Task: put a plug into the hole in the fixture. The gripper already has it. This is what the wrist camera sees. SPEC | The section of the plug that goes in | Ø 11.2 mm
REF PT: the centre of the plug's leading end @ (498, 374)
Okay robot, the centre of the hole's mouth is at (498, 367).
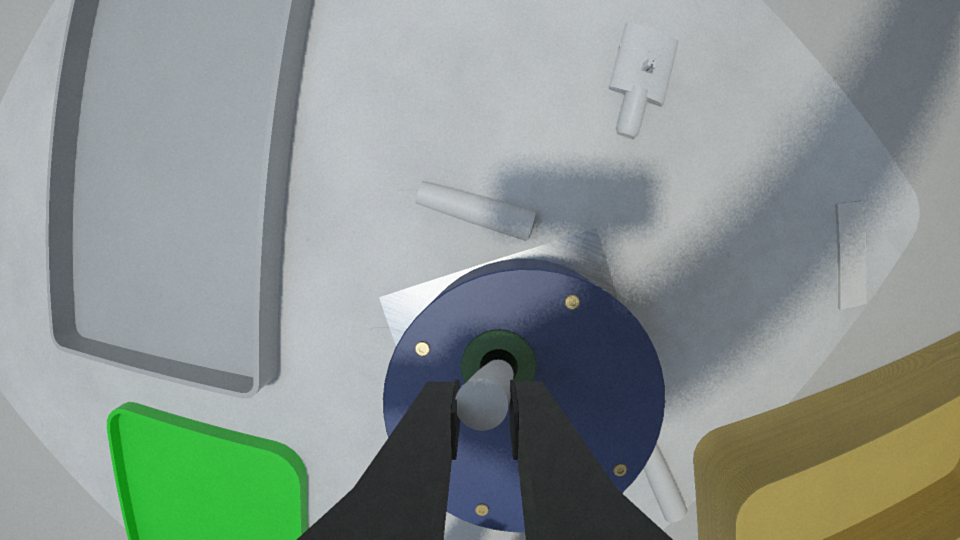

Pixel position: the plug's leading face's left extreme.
(483, 373)

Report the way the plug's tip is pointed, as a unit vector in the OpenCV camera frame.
[0.11, 0.06, 0.99]

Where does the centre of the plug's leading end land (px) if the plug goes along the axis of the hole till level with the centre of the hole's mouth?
(498, 372)

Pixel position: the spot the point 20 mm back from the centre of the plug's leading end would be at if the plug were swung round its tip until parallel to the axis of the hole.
(496, 395)

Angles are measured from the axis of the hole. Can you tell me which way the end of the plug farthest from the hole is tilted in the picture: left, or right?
Left

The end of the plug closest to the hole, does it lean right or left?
It leans right.

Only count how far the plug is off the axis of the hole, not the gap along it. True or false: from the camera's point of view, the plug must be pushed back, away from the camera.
False

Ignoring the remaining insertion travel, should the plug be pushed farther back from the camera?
No.

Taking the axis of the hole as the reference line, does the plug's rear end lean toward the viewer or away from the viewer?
Toward

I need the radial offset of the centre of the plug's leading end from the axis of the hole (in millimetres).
1.6
